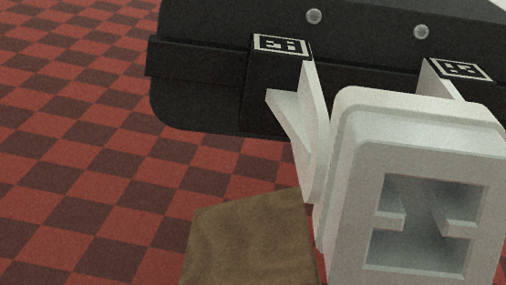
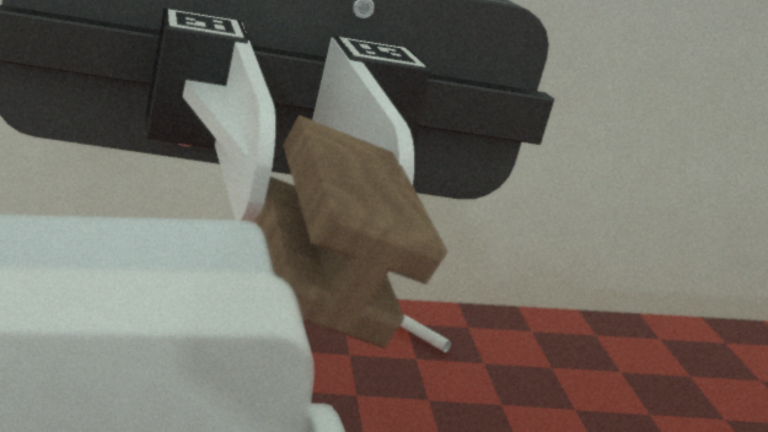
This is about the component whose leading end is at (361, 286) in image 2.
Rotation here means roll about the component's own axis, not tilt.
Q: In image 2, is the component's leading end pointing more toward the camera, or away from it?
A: toward
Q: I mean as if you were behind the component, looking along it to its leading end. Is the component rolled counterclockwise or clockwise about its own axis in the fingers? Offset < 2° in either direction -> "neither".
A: counterclockwise
